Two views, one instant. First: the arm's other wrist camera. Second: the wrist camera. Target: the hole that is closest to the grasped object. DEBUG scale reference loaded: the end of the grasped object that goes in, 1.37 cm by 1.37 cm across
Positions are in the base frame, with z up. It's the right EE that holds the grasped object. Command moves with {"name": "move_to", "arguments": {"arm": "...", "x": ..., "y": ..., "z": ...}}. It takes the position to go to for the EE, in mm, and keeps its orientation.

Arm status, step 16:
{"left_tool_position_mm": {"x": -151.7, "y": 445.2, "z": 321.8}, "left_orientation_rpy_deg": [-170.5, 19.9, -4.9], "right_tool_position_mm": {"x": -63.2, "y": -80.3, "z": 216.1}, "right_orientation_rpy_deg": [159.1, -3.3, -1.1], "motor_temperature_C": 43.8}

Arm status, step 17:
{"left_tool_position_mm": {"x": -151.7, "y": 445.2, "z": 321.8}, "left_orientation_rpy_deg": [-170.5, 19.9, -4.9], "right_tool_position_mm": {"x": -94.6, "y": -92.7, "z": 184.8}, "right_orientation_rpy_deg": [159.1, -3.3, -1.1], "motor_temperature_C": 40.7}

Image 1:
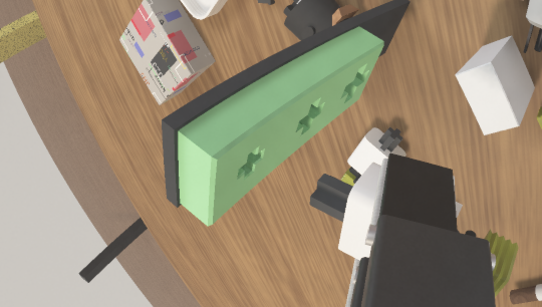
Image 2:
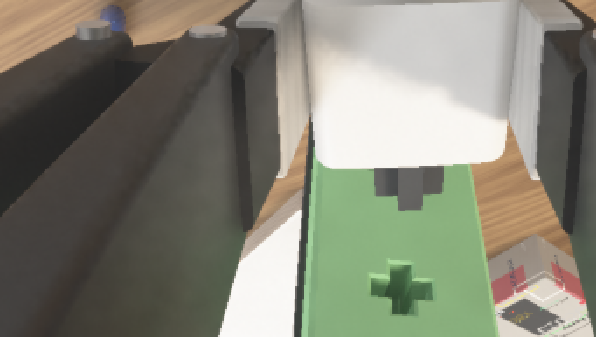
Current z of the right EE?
184.8
